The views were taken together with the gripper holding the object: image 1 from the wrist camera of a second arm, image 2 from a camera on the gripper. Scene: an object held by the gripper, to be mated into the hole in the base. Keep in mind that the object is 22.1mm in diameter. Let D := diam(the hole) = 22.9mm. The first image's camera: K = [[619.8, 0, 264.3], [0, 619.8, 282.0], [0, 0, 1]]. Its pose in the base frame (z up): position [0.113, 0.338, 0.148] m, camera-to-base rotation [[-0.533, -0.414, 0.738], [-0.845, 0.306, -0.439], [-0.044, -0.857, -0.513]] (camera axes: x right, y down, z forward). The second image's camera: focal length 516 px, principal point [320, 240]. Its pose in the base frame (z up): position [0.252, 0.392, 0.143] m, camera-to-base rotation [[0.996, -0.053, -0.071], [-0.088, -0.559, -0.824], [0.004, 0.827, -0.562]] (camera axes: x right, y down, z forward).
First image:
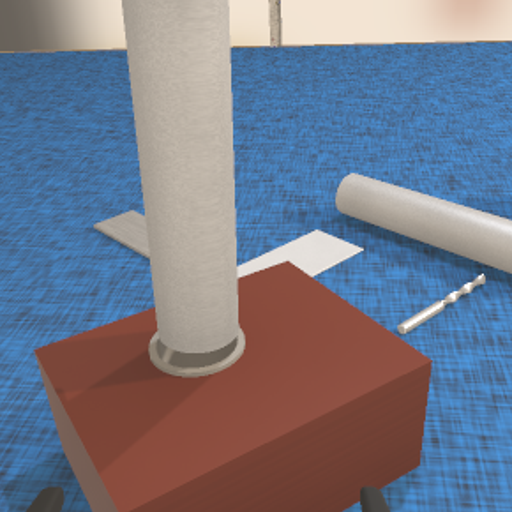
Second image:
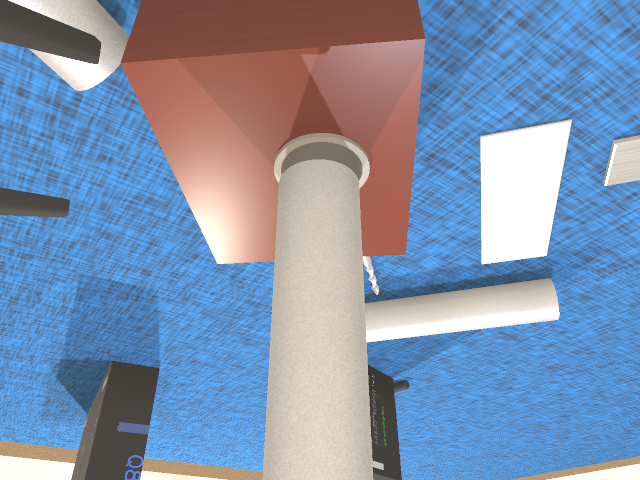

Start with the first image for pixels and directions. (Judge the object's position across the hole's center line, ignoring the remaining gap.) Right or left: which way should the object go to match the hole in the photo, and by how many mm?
Left, 0.9 mm

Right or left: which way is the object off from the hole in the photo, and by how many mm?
Right, 0.9 mm

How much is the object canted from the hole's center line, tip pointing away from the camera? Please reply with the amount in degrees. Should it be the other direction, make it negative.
0

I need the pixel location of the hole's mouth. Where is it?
[196, 342]

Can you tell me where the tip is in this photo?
[198, 329]

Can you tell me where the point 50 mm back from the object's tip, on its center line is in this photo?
[186, 152]

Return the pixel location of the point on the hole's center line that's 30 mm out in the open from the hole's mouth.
[185, 247]

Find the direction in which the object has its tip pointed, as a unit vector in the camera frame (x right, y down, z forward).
[0.00, 0.87, 0.50]

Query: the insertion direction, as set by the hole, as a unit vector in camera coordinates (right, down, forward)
[0.04, 0.86, 0.51]

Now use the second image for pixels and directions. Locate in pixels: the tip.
[318, 185]

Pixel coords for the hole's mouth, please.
[321, 171]

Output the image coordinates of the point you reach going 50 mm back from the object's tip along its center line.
[318, 362]

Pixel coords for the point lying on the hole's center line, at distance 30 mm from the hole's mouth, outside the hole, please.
[322, 262]

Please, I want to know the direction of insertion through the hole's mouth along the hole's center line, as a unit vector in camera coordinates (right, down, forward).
[0.00, -0.83, 0.56]

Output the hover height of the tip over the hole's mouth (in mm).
4.7 mm

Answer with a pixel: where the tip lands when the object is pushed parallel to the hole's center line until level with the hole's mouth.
[318, 172]

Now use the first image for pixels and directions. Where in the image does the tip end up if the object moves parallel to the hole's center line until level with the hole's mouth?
[200, 343]
